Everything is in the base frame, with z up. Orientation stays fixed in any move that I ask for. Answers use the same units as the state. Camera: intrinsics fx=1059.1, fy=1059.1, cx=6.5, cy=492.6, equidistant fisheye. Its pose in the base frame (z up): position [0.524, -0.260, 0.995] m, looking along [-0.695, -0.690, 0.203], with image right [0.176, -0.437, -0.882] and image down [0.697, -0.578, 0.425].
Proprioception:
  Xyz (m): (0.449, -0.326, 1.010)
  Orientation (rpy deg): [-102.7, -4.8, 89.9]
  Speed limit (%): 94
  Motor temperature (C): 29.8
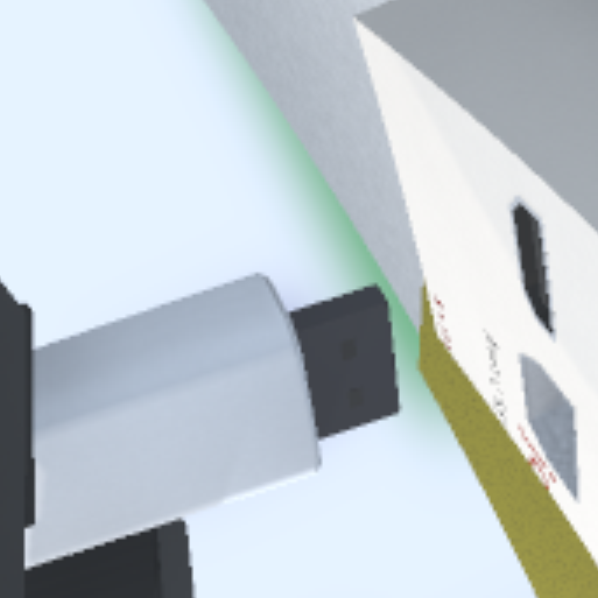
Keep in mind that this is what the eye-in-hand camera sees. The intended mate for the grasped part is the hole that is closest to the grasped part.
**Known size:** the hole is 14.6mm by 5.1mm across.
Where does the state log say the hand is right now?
(0.449, -0.326, 1.010)
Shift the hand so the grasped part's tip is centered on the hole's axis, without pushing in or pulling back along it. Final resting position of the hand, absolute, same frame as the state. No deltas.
(0.449, -0.325, 1.010)
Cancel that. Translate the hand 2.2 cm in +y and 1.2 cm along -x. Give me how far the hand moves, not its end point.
(-0.012, 0.022, 0.000)
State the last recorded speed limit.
94%
